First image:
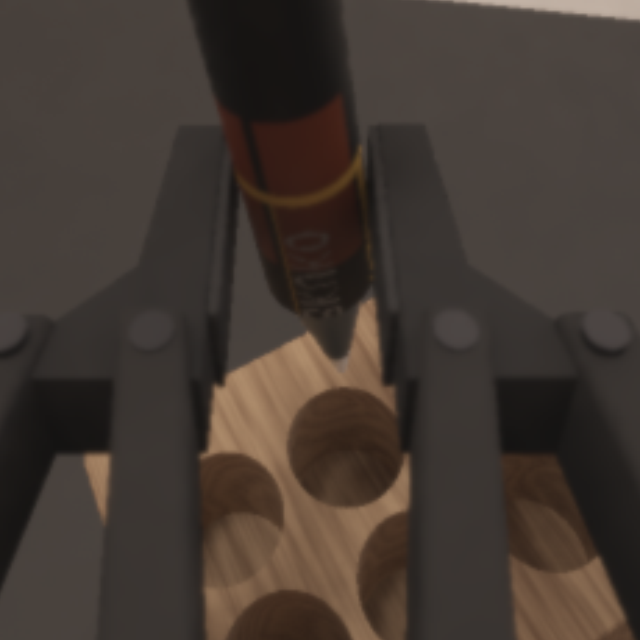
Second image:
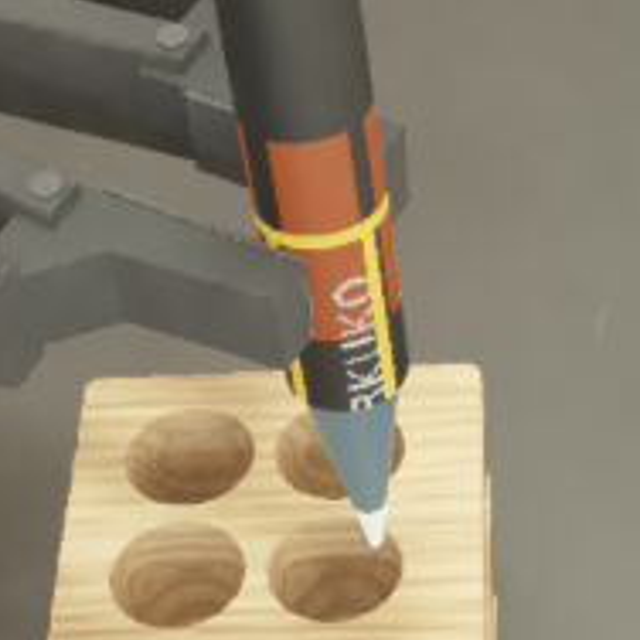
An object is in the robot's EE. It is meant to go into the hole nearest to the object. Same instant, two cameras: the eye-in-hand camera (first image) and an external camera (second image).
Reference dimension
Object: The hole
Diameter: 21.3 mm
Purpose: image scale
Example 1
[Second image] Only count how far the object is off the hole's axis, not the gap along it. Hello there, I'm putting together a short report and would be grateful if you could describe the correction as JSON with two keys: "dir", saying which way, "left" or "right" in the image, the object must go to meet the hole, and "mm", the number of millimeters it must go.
{"dir": "left", "mm": 6.8}
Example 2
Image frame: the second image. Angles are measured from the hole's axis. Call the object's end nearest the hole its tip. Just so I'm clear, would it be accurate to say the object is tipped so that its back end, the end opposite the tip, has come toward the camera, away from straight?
No
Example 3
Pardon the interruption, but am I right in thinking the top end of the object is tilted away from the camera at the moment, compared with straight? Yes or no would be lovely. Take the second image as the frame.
Yes
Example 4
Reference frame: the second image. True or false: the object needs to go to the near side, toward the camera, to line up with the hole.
False
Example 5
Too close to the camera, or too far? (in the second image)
Too close.
